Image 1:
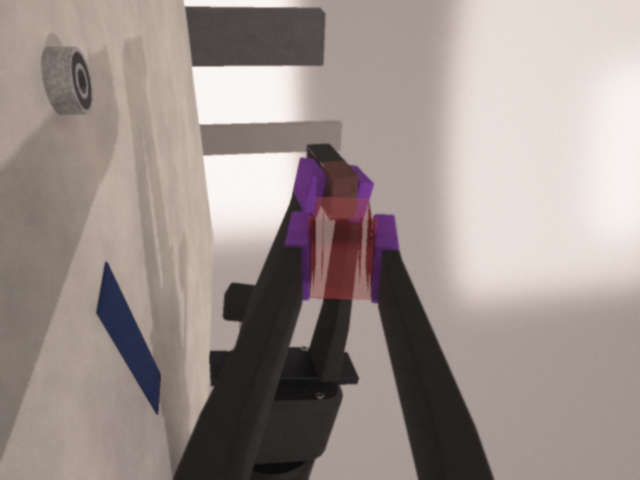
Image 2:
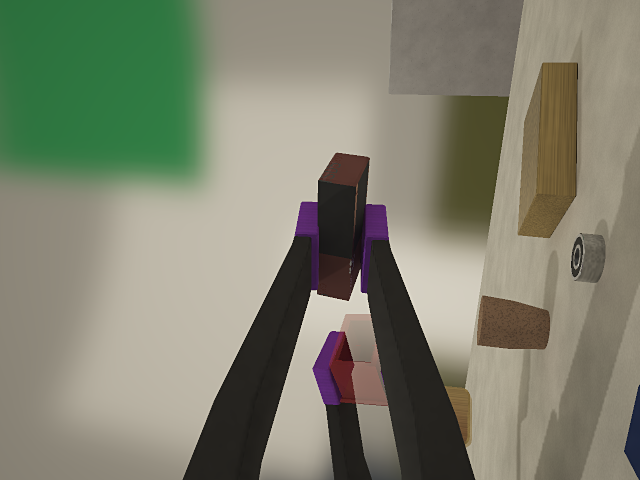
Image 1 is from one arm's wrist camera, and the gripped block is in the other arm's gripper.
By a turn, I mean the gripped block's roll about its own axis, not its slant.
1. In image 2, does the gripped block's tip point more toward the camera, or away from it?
away

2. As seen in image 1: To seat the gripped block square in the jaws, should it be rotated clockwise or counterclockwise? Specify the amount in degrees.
13° clockwise

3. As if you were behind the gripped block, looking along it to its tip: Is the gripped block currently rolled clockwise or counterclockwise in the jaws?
clockwise
